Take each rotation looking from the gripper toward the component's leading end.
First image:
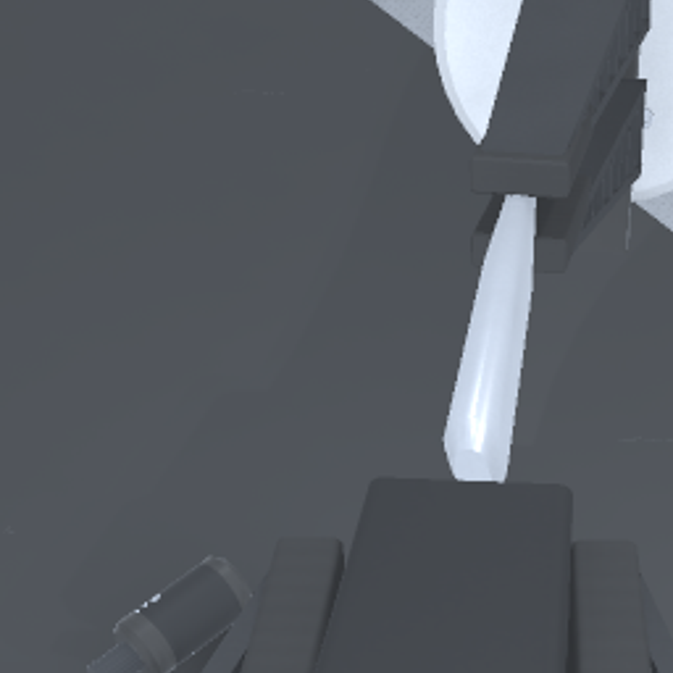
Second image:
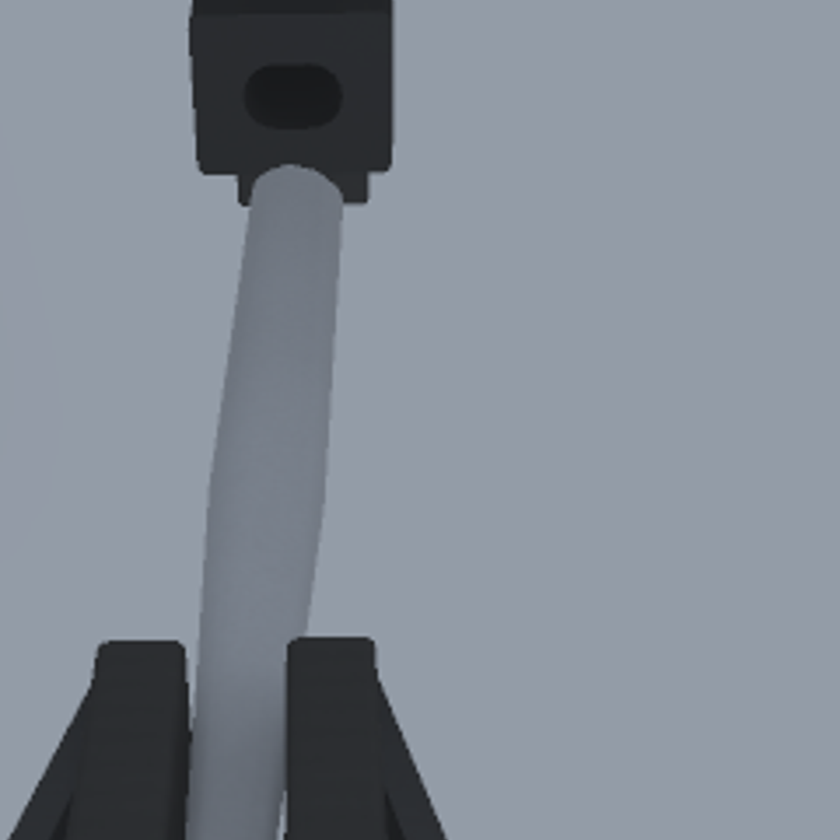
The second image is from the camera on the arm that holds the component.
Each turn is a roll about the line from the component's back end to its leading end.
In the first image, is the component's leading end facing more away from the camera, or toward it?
Toward
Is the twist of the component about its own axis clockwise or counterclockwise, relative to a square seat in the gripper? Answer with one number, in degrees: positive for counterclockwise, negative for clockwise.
-14
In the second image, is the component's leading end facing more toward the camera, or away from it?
Away
